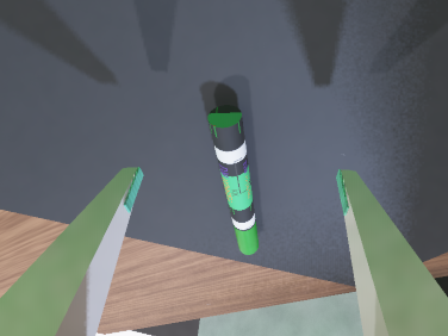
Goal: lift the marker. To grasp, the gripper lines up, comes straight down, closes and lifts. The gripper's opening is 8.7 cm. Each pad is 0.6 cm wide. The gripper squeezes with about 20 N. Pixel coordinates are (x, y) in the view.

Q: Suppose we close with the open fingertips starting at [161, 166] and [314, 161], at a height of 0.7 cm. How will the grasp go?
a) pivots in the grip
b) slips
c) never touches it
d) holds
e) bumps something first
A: d
